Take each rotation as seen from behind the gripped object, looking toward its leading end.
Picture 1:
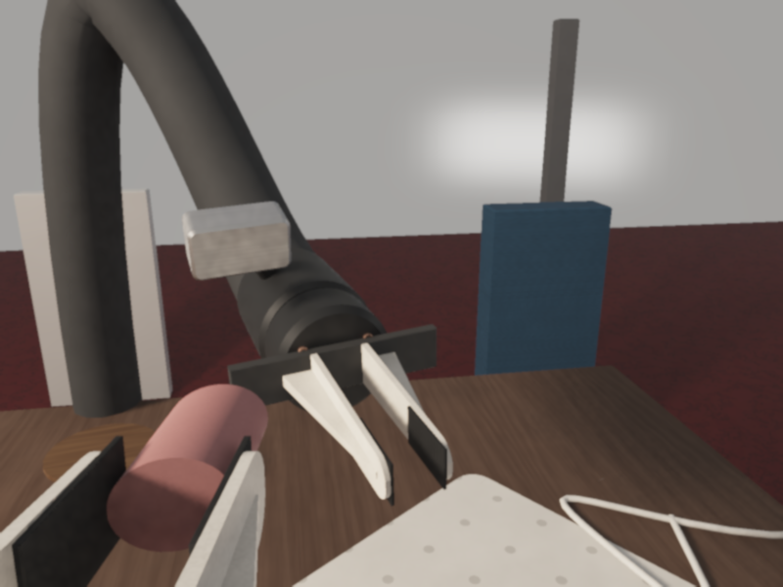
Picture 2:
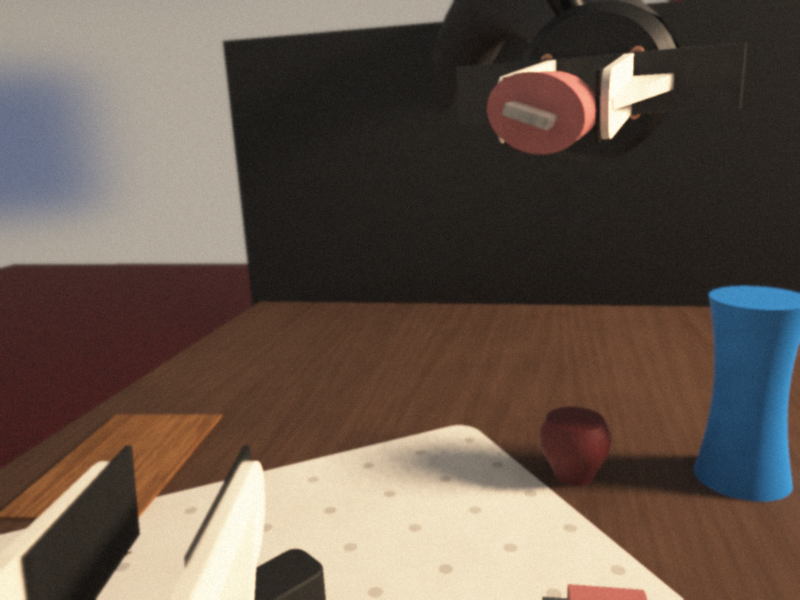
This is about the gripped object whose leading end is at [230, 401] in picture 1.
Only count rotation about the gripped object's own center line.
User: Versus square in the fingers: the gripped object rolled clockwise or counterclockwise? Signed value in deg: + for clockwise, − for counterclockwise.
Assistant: -21
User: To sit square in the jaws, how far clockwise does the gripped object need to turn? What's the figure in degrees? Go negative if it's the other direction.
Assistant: 21
